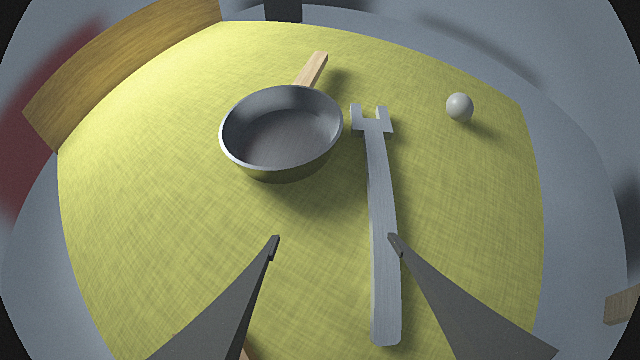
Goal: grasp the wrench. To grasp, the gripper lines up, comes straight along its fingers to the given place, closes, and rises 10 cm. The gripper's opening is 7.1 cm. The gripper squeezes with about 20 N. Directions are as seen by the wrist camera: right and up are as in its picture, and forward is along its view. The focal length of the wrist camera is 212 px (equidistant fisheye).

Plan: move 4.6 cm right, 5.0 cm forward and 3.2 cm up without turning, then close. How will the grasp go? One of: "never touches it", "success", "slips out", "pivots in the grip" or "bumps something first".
success
